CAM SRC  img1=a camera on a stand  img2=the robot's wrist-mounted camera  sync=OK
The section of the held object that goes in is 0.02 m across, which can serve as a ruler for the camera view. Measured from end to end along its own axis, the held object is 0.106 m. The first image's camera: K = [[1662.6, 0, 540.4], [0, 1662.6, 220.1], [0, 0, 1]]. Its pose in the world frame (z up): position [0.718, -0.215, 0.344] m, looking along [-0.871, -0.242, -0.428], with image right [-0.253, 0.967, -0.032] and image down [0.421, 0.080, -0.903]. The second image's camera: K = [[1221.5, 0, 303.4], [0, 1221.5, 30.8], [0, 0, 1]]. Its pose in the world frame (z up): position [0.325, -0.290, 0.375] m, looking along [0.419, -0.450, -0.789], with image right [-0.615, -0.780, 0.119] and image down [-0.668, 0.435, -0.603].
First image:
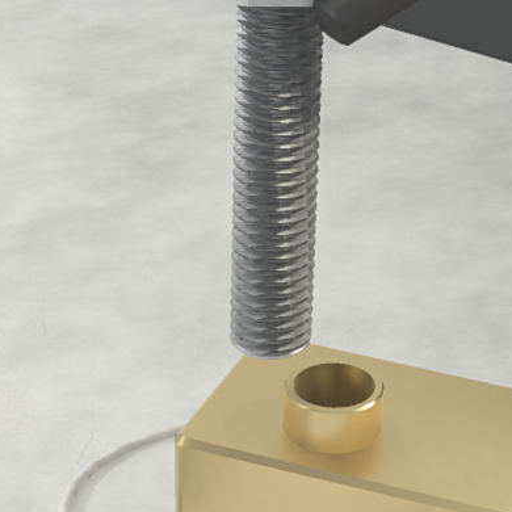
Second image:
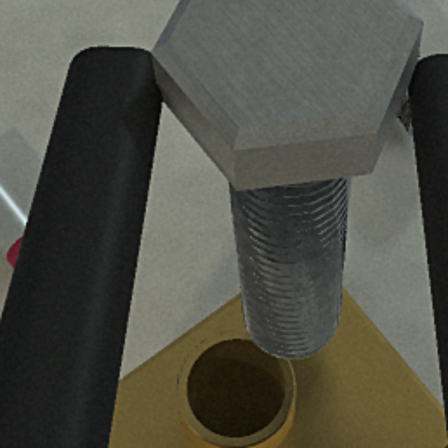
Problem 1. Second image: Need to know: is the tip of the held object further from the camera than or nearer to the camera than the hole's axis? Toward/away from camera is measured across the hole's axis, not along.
further
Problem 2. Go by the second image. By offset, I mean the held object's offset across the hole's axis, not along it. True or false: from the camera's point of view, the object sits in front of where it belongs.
False
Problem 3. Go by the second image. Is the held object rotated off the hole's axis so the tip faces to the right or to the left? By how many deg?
right, 1 degree
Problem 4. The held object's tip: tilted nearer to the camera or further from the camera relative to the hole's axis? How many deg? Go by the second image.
0 degrees
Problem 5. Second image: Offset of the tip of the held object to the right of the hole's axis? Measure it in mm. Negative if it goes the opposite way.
12
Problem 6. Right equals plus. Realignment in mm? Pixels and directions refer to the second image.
-12 mm
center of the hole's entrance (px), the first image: (334, 384)
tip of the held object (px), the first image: (270, 339)
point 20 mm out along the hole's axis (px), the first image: (337, 315)
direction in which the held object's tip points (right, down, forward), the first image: [-0.10, 0.88, 0.46]
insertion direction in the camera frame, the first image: [-0.09, 0.89, 0.45]
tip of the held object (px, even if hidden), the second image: (291, 313)
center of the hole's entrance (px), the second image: (236, 387)
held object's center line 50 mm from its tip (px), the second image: (290, 210)
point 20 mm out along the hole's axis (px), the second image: (233, 355)
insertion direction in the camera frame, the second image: [-0.02, 0.54, 0.84]
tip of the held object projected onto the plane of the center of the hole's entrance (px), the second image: (290, 331)
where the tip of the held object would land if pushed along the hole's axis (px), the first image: (270, 376)
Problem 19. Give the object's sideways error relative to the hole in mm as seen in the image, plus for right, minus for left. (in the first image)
-16 mm
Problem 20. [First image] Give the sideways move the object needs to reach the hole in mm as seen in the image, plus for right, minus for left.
+16 mm
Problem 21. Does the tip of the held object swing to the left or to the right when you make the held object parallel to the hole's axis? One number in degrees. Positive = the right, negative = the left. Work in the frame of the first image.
0
